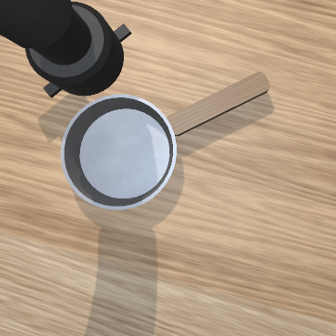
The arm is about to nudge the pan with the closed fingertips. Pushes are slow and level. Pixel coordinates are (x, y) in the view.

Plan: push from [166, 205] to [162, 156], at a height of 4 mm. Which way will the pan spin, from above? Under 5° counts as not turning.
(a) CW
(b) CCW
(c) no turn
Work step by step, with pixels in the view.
In the view, it goes mostly up.
The center of mass is at [132, 148].
The push's line passes right of the center of mass.
Pushing up, right of the center of mass, turns it counterclockwise.
Answer: b
